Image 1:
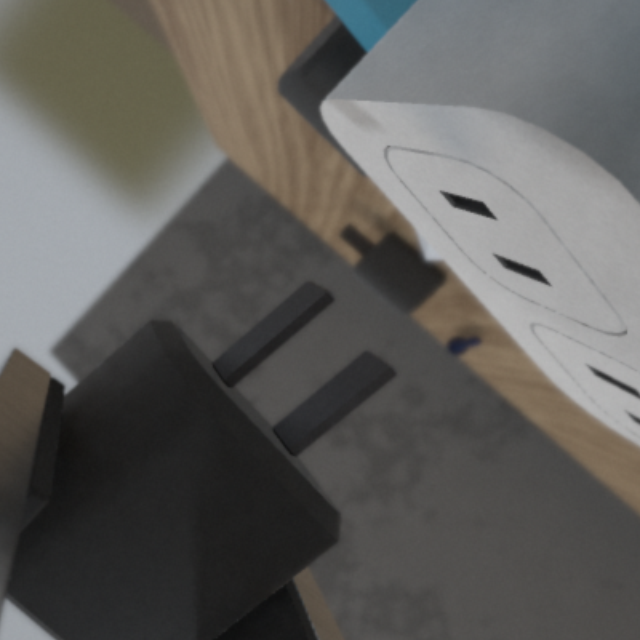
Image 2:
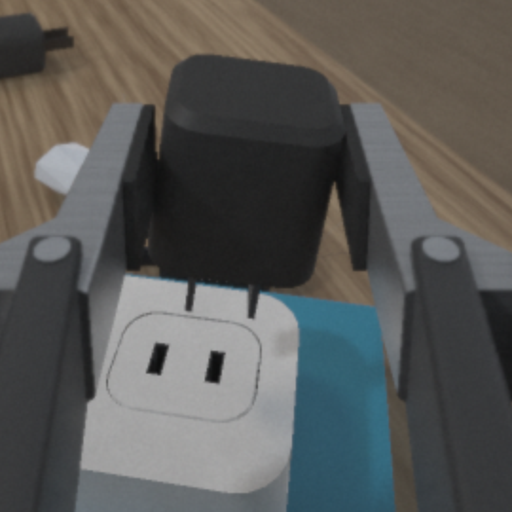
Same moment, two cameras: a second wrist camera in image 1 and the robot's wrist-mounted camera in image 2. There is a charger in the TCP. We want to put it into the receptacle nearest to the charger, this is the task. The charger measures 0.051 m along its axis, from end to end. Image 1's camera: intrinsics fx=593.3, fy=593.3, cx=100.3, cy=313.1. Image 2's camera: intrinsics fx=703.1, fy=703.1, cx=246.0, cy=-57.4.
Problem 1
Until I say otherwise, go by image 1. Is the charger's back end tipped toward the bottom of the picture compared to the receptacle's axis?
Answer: No

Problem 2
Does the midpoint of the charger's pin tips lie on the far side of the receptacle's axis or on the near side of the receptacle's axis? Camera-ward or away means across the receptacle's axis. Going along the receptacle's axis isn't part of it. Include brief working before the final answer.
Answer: Image 1: tip at (353, 324), receptacle at (494, 237)
Image 2: tip at (220, 304), receptacle at (186, 362)
Let g be the gap along the axis, d the offset away from image 1's camera, and s the offset downward in image 1
s ≈ -3.9 mm
In image 1 it looks 17.0 mm out along the axis: 0.96 g + 0.27 d + 0.01 s = 17.0
In image 2 it looks 6.5 mm across the axis (right is positive): -0.46 d - 0.89 s = 6.5
Solving: g = 19.6 mm, d = -6.6 mm
Answer: Near side

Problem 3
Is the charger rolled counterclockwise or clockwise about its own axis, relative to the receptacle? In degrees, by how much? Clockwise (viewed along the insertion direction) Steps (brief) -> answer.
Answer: Across its tip, its midline runs from (319, 283) to (386, 364)
Matched to the receptacle, that would run from (322, 285) to (382, 361)
So it's rolled about 7° counterclockwise
Answer: 7 degrees counterclockwise

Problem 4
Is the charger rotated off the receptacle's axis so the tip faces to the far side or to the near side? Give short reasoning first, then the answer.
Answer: Tip at (353, 324)
50 mm back along its center line: (60, 570)
If it were straight, that would be at (85, 578)
The difference has a component of 17.4 px to the near side
At about 3.83 px/mm, that's 17.4 / 3.83 = 4.5 mm
Its back end leans asin(4.5 / 50) = 5° that way, so its tip points to the far side
Answer: Far side
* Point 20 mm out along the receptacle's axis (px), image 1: (373, 350)
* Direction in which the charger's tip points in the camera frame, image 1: [0.73, -0.67, -0.14]
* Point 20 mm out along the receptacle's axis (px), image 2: (188, 287)
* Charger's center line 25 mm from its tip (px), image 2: (236, 205)
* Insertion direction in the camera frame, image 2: [-0.05, 0.96, 0.28]
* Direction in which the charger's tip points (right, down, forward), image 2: [-0.14, 0.94, 0.32]
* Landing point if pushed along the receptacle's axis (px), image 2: (216, 378)
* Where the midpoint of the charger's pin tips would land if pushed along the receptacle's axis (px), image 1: (480, 204)

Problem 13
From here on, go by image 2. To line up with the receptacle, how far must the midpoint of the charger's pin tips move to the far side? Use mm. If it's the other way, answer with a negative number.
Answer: 4.0

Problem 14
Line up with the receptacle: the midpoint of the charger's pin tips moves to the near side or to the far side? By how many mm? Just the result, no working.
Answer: 4.0 mm to the far side

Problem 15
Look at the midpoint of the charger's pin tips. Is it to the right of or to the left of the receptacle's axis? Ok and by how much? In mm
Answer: 6.7 mm right

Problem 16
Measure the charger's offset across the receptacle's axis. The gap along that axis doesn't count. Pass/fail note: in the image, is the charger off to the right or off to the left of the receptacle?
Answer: Off to the right
